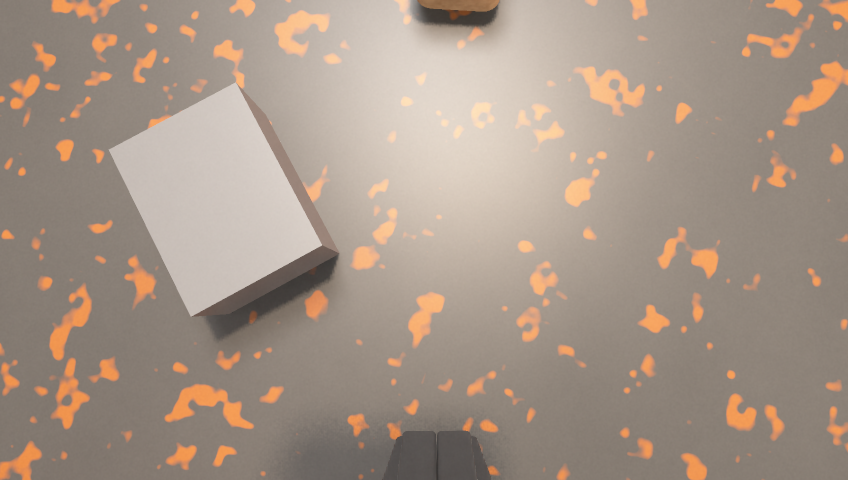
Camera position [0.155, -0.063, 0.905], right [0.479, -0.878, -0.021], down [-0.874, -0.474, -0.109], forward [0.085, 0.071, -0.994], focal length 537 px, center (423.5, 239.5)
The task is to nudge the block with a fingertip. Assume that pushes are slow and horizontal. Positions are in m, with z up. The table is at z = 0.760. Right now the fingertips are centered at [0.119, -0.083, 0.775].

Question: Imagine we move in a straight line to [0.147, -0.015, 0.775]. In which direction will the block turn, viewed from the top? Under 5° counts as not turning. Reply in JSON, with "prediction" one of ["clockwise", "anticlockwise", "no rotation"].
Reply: {"prediction": "no rotation"}
